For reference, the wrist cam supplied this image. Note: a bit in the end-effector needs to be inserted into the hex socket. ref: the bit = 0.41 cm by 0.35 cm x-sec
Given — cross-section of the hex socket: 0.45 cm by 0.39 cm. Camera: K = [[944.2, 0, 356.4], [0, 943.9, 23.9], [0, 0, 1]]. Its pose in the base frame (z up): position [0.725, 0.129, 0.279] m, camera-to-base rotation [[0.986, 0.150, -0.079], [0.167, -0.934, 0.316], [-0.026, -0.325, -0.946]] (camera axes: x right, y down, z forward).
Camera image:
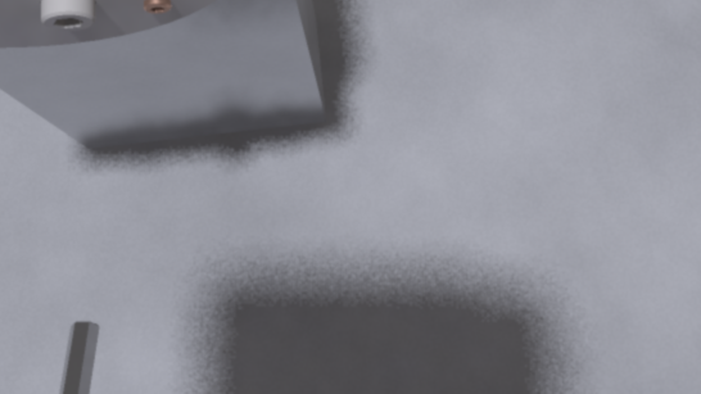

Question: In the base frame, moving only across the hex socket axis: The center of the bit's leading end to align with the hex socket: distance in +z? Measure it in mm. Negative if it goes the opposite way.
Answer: +7.9
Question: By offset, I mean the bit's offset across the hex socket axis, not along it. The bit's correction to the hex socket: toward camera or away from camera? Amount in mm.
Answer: Toward camera, 7.8 mm.
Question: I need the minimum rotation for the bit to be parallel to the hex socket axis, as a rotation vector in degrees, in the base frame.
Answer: [15, 4, 6]
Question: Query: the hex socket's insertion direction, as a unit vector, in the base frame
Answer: [-0.27, 0.96, 0.00]
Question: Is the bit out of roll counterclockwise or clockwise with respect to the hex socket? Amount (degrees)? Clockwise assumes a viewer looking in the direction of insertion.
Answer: 2° clockwise
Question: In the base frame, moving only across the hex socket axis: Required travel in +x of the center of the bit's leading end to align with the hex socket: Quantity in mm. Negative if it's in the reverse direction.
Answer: +0.6
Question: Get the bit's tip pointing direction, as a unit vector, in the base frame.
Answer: [-0.17, 0.95, -0.27]
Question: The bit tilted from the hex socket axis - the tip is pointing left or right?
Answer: right
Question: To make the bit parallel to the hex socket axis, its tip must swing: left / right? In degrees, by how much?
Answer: 10° left
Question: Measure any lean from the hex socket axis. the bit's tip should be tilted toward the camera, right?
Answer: yes
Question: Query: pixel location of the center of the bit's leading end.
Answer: (85, 324)
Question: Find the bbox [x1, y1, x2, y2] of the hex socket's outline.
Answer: [53, 17, 83, 27]
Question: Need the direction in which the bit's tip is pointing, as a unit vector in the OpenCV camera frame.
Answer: [0.00, -0.83, 0.56]
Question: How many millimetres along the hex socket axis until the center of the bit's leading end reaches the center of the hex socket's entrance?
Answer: 42.0 mm
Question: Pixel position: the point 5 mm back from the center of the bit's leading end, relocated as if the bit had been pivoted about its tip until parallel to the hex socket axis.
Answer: (86, 362)
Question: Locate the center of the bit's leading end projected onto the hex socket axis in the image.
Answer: (71, 322)
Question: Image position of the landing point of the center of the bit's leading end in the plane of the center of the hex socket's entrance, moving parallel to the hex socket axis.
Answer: (81, 40)
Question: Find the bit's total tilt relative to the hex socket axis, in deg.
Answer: 17
